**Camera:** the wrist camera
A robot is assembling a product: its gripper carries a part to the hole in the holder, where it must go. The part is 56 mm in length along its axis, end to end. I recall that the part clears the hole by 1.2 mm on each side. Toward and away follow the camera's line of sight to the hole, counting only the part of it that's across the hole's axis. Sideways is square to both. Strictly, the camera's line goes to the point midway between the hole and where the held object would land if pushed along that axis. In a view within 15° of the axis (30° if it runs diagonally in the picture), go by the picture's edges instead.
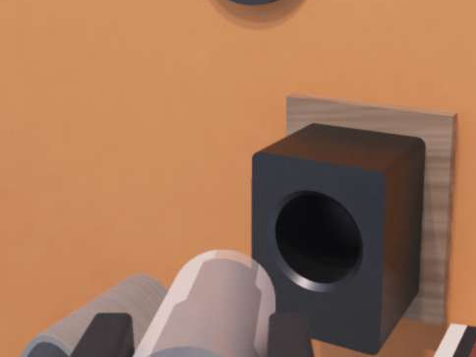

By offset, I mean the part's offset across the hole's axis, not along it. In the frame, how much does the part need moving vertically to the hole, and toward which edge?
3.5 mm, toward the bottom edge
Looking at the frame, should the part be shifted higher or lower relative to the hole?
Lower
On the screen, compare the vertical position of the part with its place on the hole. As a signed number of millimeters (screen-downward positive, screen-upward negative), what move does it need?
+3.5 mm
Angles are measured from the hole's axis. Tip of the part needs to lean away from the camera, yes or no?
No
